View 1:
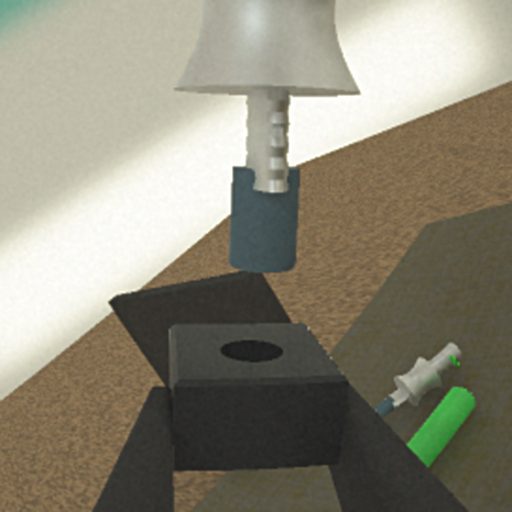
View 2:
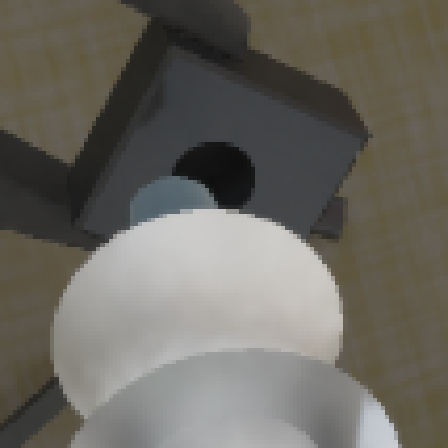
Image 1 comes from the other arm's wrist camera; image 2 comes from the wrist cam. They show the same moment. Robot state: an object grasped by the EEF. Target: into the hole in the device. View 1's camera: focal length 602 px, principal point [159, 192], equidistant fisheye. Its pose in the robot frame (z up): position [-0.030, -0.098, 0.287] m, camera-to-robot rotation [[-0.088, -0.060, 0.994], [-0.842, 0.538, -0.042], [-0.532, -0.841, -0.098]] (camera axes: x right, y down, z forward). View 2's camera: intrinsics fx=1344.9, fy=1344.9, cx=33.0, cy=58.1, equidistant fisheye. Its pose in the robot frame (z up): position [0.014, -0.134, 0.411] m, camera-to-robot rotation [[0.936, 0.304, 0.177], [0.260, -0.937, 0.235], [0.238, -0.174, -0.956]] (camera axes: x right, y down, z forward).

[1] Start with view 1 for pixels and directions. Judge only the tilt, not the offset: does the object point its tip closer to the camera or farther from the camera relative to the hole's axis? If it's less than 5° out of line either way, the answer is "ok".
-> ok
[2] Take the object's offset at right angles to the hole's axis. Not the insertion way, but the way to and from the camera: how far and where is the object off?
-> 9.0 mm too close to the camera
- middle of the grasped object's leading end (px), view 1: [262, 265]
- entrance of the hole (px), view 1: [251, 350]
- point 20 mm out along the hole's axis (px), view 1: [256, 245]
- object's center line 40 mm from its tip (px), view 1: [268, 18]
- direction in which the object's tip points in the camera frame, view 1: [-0.02, 0.99, 0.11]
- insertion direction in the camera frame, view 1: [-0.01, 1.00, 0.09]
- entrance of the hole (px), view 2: [213, 181]
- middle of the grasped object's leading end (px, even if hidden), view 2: [171, 216]
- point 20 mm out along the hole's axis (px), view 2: [237, 252]
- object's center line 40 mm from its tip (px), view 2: [212, 406]
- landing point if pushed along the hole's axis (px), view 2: [155, 153]
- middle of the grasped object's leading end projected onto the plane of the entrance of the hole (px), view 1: [257, 368]
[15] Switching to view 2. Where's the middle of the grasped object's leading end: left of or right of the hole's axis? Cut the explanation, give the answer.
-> left
